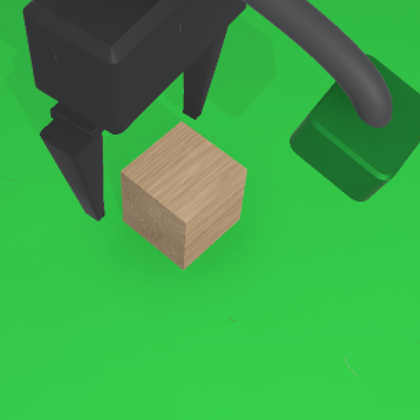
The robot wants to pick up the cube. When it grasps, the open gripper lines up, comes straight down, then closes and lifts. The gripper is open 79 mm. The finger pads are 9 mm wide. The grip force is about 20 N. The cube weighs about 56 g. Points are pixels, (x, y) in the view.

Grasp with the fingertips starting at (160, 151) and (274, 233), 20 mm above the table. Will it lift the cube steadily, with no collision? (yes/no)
yes
